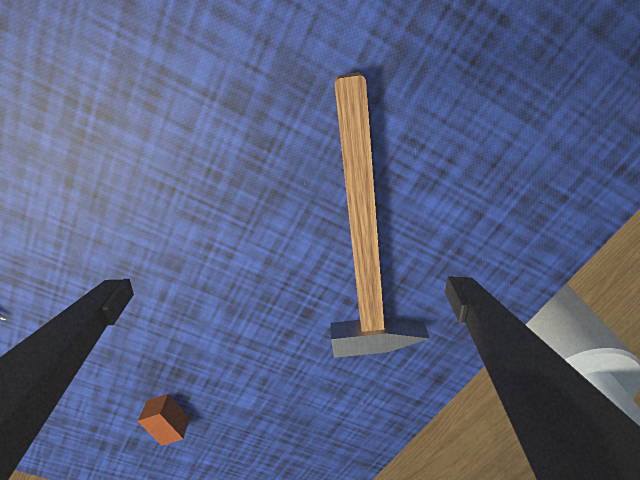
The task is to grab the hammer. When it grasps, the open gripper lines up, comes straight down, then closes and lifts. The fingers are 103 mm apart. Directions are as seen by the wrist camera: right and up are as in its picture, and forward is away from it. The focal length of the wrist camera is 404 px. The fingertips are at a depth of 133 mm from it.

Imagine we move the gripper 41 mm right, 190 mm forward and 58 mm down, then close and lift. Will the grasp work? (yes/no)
no

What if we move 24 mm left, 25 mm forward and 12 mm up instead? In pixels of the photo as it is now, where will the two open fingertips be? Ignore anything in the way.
(100, 248) and (365, 246)

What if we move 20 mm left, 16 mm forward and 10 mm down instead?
(99, 306) and (378, 305)

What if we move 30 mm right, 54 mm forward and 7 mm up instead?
(252, 257) and (474, 256)

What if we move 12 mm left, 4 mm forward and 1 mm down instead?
(101, 288) and (405, 286)
